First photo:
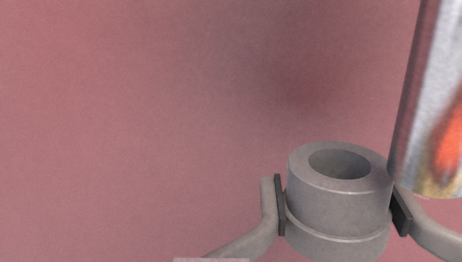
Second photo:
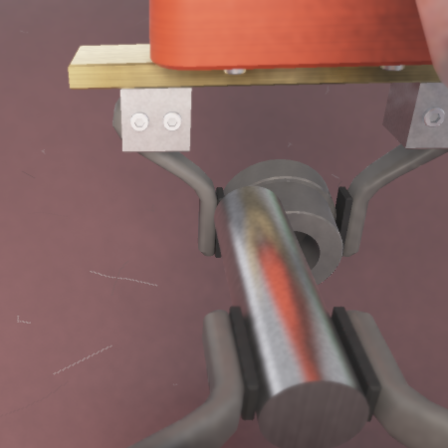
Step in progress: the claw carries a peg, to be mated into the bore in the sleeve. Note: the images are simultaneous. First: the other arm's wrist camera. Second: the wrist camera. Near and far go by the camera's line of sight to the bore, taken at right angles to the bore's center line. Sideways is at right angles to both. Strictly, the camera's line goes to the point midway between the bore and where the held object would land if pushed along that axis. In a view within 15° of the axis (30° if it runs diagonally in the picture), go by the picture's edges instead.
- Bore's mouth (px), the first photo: (339, 162)
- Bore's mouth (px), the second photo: (286, 256)
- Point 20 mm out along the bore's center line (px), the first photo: (347, 96)
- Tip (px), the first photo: (427, 173)
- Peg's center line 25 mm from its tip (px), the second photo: (268, 280)

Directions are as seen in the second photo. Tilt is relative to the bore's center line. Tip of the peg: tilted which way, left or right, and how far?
4° to the left

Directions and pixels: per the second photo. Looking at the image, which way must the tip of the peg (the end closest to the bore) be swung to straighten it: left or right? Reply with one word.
right
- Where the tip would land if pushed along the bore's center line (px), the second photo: (244, 195)
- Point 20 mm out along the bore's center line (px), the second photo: (300, 309)
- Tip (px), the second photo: (248, 216)

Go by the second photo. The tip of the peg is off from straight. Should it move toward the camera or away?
toward
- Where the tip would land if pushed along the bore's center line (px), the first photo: (418, 205)
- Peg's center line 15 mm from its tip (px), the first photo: (445, 111)

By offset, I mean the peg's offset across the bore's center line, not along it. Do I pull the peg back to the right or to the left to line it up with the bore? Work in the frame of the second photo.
right

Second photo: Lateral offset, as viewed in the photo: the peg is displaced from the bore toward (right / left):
Left
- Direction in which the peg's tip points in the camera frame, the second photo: [0.03, -0.55, 0.84]

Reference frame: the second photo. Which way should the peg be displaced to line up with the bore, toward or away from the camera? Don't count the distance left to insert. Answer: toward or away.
away

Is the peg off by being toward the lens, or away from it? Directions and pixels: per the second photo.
Toward the lens, 22.5 mm.

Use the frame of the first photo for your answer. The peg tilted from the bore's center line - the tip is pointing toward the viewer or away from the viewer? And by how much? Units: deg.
5° away

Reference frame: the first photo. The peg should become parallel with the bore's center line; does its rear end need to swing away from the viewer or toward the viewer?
Away
